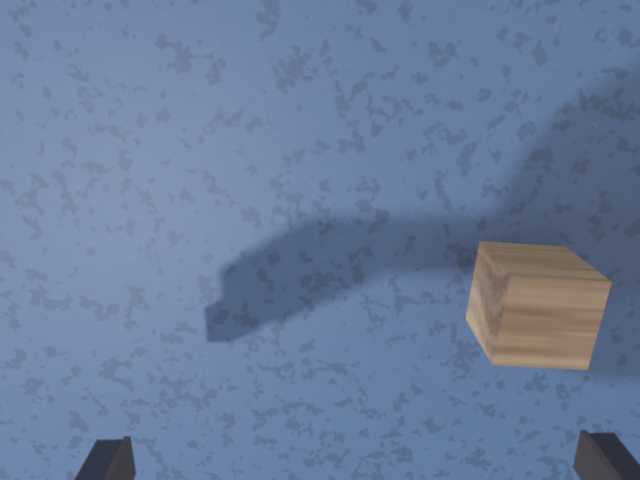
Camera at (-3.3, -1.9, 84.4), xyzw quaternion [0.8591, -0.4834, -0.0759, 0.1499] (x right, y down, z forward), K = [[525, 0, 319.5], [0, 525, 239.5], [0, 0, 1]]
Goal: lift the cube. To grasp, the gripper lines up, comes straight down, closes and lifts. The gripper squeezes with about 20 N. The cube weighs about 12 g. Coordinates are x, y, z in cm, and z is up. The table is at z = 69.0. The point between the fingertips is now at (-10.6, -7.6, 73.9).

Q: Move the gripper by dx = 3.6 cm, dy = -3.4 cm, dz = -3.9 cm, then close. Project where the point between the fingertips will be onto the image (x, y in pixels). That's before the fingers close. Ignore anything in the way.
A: (502, 325)

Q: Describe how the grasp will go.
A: It's held firmly, and lifts cleanly.
